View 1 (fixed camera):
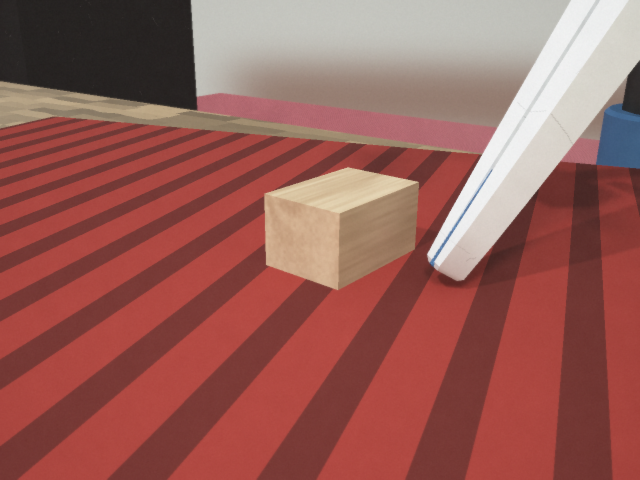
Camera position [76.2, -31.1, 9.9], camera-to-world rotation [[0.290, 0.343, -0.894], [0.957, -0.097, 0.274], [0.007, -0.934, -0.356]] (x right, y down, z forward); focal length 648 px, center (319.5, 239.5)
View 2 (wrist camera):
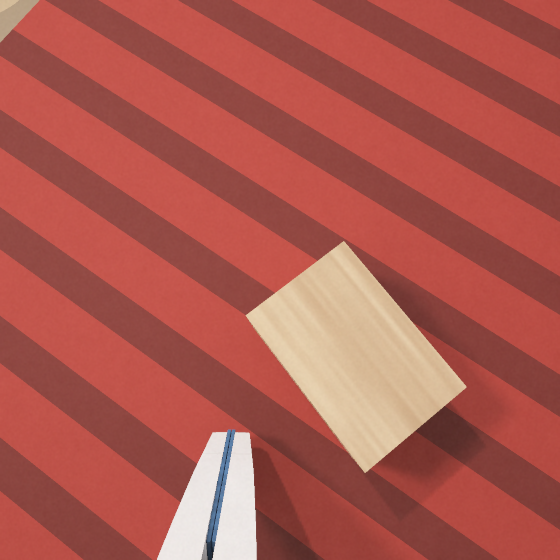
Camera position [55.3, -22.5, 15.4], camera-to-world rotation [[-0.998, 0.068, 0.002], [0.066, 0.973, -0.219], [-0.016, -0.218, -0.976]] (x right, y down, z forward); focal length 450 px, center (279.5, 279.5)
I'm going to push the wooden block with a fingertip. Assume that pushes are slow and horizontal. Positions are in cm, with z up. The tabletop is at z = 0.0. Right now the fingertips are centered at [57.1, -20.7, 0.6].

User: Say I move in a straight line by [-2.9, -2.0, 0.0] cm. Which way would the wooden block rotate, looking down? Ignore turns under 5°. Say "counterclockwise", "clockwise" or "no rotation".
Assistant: no rotation

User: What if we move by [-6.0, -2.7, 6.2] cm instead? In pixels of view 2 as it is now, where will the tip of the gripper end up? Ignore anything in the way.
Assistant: [500, 318]
